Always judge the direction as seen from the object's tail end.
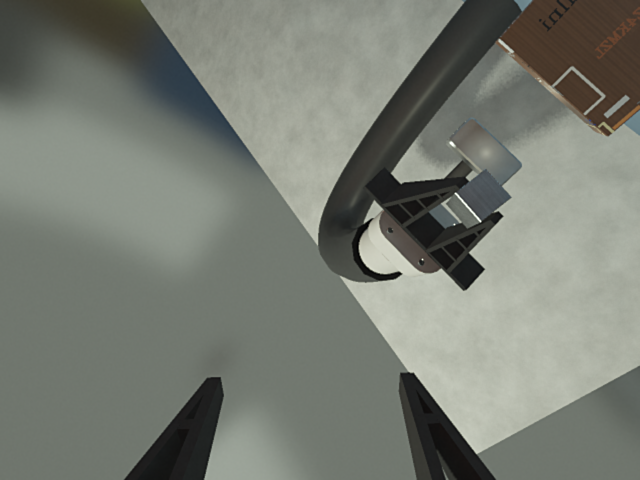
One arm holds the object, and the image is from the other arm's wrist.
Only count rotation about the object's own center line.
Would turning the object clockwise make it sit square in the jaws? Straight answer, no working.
yes
